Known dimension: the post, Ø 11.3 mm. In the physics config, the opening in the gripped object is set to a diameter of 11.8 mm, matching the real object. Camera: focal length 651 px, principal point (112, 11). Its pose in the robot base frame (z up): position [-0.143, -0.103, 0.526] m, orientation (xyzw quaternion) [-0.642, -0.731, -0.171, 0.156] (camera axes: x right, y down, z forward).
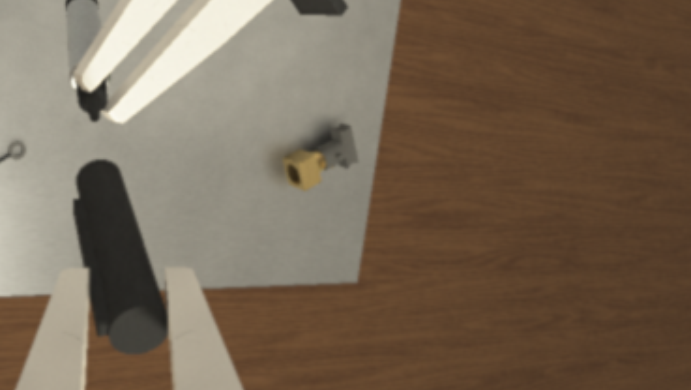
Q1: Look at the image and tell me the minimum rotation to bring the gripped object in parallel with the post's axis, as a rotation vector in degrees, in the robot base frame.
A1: [5, 2, -1]
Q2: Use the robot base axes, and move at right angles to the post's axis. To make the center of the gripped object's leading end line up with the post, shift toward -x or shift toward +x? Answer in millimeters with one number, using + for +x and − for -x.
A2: -8.6
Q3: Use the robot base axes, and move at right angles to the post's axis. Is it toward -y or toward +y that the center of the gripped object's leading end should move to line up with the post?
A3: -y
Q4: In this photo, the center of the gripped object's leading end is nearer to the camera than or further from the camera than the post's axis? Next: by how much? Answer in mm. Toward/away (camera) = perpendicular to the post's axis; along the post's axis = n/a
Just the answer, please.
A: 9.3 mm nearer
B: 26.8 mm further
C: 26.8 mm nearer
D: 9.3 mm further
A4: D
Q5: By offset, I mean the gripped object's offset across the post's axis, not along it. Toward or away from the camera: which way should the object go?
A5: Toward the camera
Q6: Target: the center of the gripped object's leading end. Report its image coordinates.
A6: (98, 178)
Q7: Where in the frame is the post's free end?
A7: (94, 117)
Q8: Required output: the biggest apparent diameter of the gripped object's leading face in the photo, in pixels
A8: 46
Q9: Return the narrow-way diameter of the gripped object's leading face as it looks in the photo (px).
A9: 38
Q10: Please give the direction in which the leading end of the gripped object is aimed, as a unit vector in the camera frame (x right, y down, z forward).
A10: [-0.18, -0.36, 0.92]
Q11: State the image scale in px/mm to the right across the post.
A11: 3.1
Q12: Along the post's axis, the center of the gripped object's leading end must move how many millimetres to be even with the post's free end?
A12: 19.8 mm
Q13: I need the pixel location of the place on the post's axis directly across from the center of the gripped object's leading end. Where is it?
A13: (98, 152)
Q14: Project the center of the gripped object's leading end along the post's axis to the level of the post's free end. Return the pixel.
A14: (94, 142)
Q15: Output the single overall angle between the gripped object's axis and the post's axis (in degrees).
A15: 5
